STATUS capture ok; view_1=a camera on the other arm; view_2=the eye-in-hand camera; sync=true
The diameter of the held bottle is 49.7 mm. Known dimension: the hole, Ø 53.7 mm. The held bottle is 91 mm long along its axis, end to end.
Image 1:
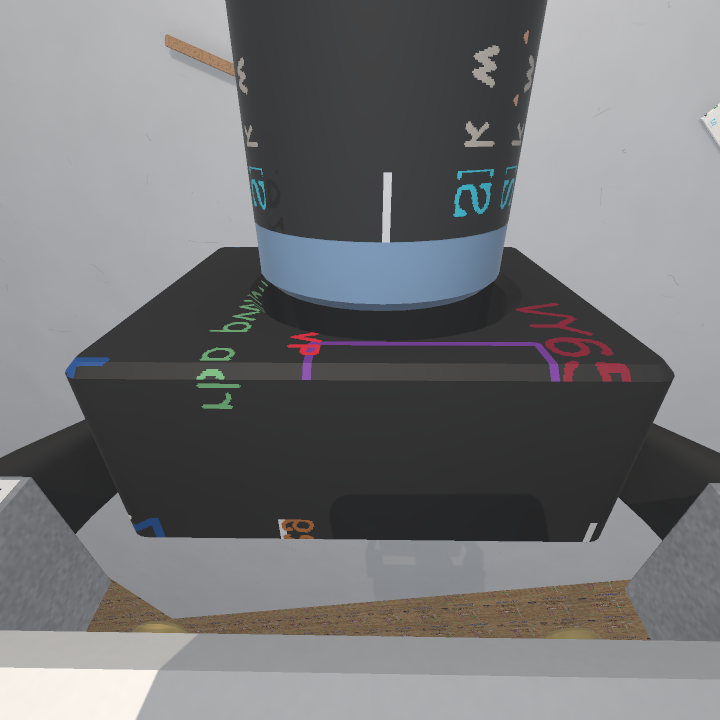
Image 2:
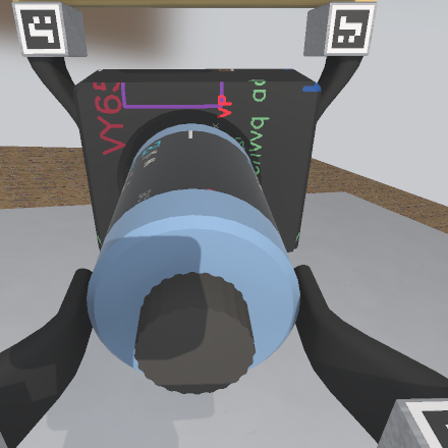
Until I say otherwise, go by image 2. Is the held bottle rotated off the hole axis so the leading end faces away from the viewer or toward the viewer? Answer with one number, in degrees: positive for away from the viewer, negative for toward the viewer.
0
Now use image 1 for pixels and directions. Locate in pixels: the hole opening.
(383, 281)
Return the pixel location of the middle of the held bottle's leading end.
(378, 270)
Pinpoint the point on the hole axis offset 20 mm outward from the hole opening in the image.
(385, 183)
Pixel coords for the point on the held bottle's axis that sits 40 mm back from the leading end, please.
(383, 36)
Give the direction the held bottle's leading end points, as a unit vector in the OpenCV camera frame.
[0.00, 0.87, 0.50]
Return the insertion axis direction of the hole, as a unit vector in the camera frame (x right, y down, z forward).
[0.00, 0.87, 0.50]
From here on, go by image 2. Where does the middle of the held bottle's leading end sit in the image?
(192, 186)
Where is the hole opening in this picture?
(189, 184)
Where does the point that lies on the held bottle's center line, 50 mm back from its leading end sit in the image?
(193, 252)
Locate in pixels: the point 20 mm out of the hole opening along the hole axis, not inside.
(189, 205)
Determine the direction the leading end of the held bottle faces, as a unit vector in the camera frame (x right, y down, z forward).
[-0.03, -0.54, 0.84]
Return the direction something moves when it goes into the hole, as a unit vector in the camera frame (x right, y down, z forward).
[-0.03, -0.54, 0.84]
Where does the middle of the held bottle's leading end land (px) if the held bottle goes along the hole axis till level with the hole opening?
(192, 184)
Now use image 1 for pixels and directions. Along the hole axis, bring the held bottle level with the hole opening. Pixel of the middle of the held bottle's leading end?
(378, 281)
